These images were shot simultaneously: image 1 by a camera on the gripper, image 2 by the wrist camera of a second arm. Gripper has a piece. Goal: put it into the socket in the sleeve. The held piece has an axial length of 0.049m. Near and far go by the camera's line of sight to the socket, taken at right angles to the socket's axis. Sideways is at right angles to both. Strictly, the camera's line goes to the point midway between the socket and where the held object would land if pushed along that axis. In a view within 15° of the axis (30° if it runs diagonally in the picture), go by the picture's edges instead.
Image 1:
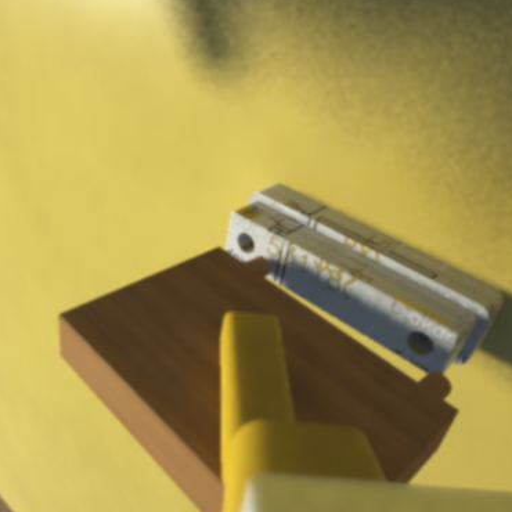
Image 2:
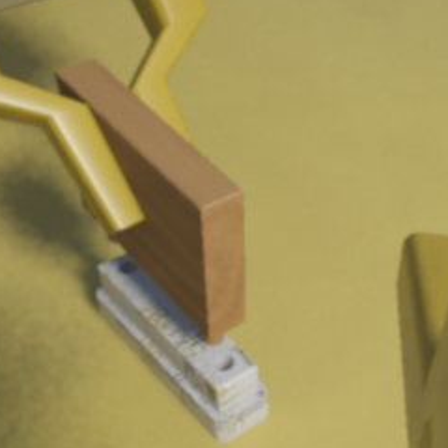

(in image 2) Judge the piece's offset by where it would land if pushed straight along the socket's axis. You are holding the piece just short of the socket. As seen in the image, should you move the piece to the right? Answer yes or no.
Yes
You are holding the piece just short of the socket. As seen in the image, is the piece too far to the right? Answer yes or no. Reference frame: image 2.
No
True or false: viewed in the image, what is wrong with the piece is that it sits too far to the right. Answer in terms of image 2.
False
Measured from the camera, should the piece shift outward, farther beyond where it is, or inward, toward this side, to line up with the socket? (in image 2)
Inward
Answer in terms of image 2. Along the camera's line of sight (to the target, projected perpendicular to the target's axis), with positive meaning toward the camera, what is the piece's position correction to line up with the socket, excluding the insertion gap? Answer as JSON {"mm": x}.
{"mm": 7.0}
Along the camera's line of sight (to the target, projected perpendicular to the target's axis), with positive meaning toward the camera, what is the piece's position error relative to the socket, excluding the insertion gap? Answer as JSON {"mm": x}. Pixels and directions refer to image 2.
{"mm": -7.0}
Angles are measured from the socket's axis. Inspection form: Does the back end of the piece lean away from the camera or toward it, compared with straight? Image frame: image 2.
The back end leans 4° toward the camera.
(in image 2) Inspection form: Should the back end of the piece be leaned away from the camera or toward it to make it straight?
The back end should be leaned 4° away from the camera.
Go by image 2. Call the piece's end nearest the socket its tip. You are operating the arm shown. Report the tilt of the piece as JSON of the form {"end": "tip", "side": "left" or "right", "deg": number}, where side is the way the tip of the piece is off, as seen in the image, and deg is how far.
{"end": "tip", "side": "left", "deg": 2}
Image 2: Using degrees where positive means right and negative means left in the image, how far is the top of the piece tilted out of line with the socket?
2°
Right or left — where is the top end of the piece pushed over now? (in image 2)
It is pushed over to the right.
